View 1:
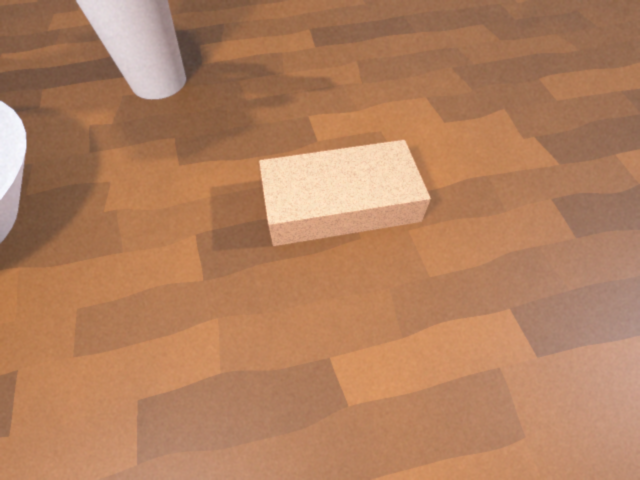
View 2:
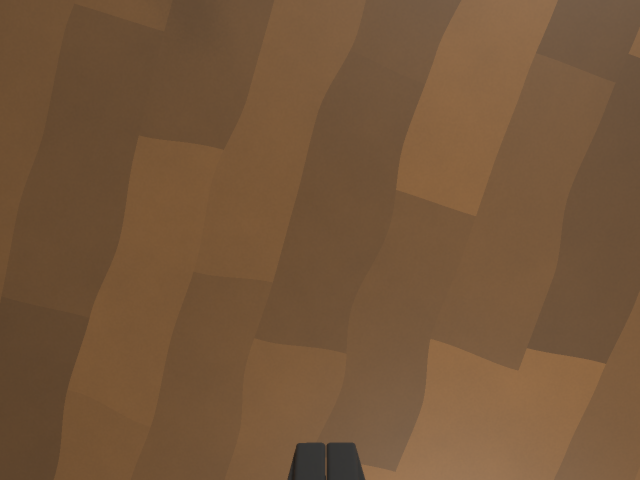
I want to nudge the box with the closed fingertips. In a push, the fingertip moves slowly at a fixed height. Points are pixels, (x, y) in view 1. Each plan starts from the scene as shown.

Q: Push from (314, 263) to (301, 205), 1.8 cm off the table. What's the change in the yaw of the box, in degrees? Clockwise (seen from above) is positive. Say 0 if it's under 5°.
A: 20

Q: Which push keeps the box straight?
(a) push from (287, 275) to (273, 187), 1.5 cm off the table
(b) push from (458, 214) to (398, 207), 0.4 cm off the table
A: (b)

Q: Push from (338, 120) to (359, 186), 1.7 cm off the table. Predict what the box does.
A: It slides, and turns clockwise by about 25° (seen from above).

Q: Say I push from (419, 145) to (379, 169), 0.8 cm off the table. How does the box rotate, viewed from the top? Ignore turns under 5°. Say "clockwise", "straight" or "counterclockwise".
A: straight

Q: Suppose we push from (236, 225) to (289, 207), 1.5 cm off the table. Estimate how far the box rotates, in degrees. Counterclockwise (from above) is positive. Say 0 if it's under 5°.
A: 0

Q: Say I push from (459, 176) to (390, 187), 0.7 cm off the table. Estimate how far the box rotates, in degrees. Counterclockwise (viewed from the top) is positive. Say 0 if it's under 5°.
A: 0

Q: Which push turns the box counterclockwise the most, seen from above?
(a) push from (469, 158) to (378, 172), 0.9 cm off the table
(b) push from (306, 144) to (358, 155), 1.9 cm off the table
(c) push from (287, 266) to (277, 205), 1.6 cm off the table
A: (a)
